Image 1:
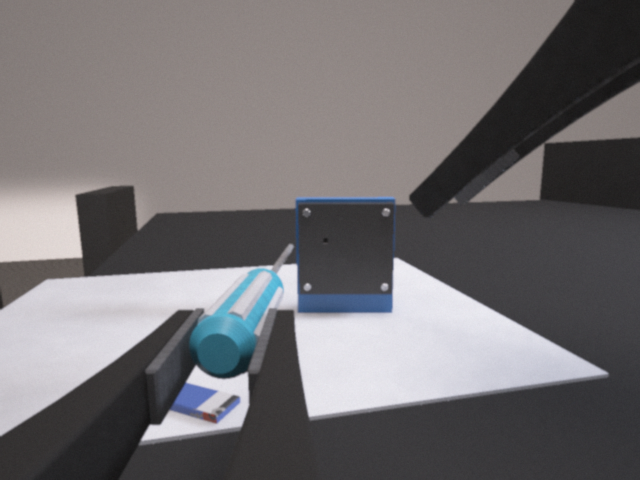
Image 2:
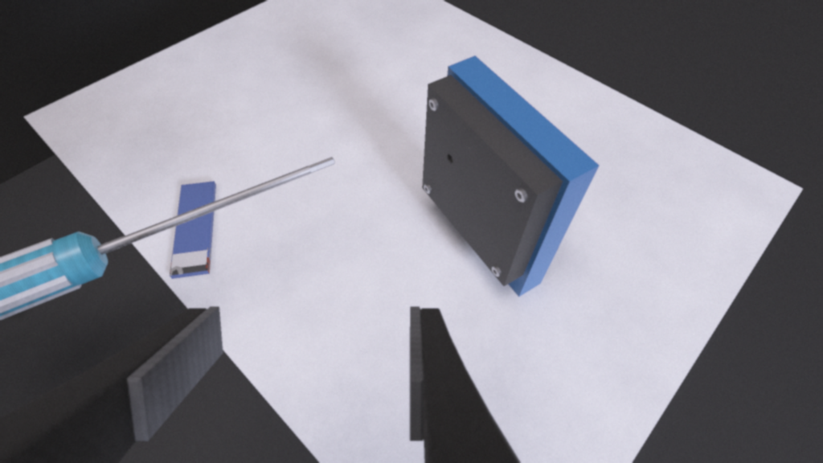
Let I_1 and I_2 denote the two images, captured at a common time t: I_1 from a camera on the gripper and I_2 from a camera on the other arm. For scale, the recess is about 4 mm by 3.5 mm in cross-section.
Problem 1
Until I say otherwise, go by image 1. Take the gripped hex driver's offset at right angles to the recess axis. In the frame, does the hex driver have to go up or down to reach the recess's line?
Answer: It has to go down in the frame.
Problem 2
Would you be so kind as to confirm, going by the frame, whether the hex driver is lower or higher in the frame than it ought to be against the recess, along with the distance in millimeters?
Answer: Higher, 4.5 mm
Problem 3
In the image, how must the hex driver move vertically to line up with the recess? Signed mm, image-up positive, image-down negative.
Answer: -4.5 mm
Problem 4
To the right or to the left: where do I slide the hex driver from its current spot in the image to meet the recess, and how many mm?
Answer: To the right, 19.2 mm
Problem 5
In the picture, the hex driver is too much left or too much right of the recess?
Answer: Too much left
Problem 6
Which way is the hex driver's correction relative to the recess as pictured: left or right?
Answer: Right
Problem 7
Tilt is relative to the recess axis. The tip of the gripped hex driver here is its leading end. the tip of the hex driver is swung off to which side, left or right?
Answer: right
